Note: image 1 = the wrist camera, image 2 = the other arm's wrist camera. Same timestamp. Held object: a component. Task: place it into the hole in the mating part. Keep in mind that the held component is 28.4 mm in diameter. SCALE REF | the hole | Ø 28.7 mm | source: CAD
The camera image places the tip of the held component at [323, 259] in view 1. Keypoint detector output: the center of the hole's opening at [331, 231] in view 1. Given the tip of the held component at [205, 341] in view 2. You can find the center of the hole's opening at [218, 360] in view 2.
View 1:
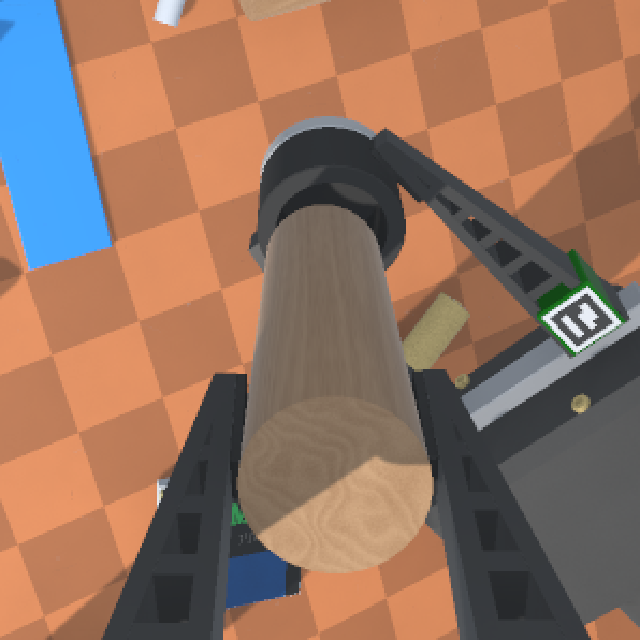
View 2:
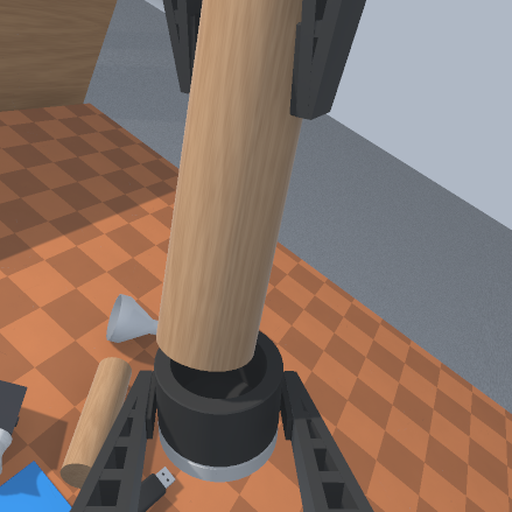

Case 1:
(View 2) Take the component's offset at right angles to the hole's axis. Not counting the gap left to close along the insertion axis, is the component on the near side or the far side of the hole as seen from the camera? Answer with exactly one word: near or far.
near

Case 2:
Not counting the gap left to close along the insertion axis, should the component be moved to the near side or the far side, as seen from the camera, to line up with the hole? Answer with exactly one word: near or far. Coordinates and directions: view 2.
far

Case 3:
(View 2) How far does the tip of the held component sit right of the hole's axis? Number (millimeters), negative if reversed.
-3.8

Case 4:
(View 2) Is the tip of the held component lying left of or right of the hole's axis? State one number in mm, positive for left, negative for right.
+3.8

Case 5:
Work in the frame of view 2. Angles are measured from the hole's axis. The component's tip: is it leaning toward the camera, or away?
toward
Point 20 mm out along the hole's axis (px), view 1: [334, 277]
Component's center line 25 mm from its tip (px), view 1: [325, 299]
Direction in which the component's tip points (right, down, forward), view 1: [0.03, -0.18, 0.98]
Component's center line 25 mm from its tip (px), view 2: [219, 261]
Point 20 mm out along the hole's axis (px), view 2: [218, 306]
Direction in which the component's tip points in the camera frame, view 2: [-0.15, 0.94, 0.29]
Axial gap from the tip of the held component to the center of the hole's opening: 8.0 mm
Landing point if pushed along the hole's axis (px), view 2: [205, 362]
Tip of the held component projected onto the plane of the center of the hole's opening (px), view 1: [322, 241]
